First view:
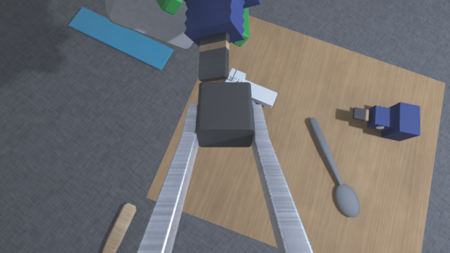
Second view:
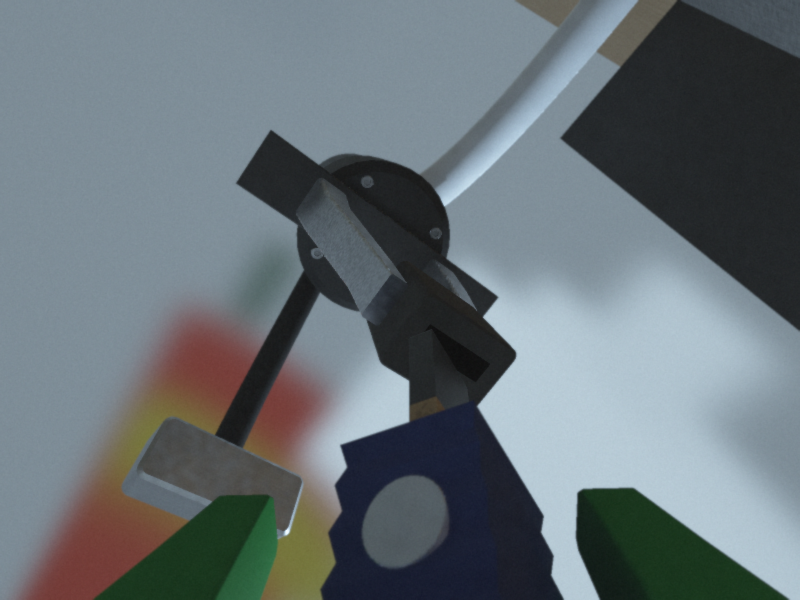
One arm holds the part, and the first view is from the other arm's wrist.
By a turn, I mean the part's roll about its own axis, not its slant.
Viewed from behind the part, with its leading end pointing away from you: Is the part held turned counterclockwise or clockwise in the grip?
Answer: Counterclockwise
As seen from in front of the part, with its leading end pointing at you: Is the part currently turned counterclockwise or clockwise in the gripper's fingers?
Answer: Clockwise
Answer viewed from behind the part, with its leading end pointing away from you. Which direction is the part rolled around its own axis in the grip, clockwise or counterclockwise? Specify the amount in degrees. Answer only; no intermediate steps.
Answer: 24 degrees counterclockwise
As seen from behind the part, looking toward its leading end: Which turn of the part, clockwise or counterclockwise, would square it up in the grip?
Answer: Clockwise
